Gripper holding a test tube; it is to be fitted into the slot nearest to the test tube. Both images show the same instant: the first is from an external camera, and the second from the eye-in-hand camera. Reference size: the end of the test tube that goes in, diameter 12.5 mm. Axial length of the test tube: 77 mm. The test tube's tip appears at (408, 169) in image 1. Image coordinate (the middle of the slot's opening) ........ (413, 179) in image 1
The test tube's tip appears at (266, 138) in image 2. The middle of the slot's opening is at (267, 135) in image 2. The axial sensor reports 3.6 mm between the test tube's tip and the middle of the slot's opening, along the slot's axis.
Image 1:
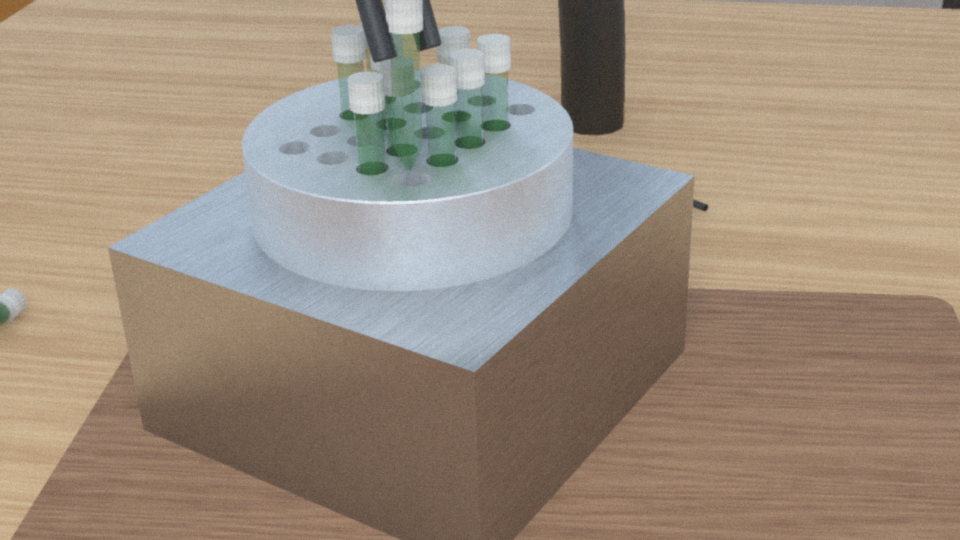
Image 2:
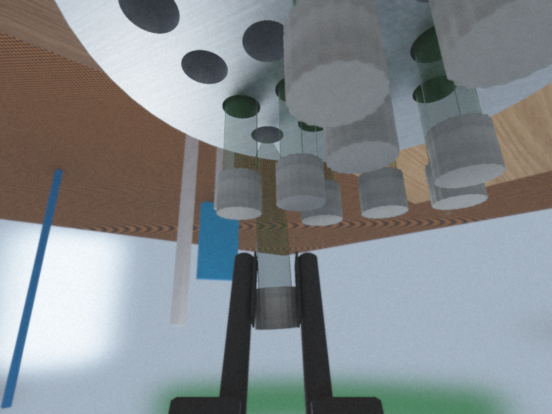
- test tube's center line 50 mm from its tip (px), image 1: (405, 60)
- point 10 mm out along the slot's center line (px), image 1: (412, 158)
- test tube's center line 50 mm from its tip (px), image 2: (273, 251)
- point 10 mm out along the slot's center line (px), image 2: (267, 155)
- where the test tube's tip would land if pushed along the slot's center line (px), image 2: (266, 131)
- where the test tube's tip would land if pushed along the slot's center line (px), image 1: (409, 176)
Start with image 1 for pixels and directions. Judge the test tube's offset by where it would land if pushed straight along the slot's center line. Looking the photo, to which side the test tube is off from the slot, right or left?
Left
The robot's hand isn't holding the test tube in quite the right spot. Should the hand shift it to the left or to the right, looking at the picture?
It should shift it to the right.
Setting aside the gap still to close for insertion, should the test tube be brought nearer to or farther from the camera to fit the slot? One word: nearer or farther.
nearer
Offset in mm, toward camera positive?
-3 mm
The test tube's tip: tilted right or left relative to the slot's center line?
left
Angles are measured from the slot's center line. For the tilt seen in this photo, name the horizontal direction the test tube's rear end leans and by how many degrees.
Right, 2°
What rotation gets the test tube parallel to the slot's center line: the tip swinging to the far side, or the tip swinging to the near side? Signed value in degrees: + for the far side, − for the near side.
+2
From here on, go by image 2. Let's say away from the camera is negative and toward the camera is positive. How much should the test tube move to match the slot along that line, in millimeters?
-3 mm
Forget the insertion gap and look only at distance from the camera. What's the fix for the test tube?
Move it away from the camera.
